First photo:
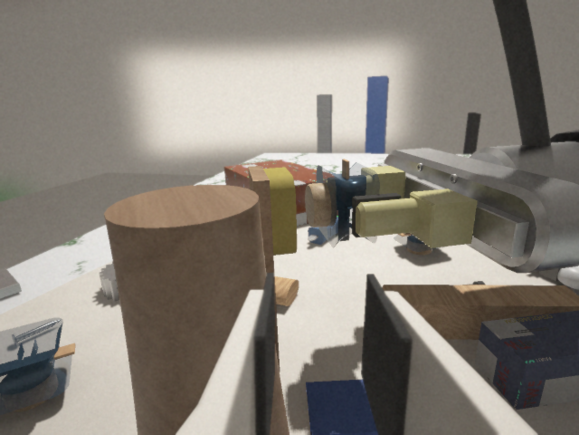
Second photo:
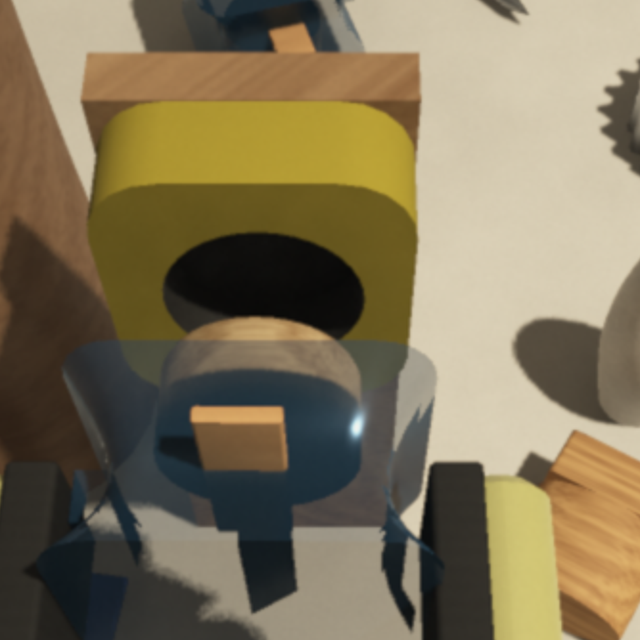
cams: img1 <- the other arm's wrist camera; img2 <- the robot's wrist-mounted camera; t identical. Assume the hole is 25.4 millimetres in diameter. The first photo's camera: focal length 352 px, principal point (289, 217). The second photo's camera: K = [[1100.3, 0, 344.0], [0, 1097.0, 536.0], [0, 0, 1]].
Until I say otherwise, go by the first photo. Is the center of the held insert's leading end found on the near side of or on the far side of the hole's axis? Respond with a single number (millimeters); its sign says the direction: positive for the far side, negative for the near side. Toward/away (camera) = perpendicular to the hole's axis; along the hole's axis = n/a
0
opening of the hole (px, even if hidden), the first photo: (289, 207)
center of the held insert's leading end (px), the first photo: (309, 206)
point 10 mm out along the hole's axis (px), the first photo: (307, 206)
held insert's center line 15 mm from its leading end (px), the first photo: (335, 203)
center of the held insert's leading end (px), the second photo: (261, 374)
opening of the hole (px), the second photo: (264, 300)
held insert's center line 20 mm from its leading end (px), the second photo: (255, 522)
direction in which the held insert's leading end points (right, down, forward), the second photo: [0.00, -0.90, 0.43]
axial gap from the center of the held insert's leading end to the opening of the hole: 11 mm
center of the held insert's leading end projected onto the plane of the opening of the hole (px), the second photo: (264, 300)
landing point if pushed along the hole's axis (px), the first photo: (289, 207)
